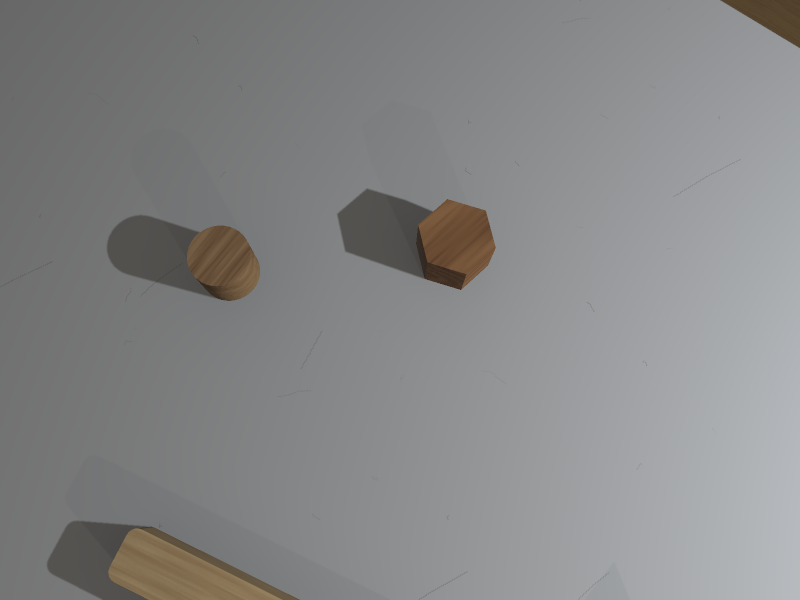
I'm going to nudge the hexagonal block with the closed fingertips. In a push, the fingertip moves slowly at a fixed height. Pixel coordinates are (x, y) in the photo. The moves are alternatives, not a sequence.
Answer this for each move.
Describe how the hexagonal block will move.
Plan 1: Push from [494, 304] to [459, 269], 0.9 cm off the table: It slides, and turns clockwise by about 20° (seen from above).
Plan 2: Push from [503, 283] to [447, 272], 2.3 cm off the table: It slides, and turns clockwise by about 30° (seen from above).
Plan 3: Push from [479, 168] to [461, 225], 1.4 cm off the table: It slides along with almost no turn.
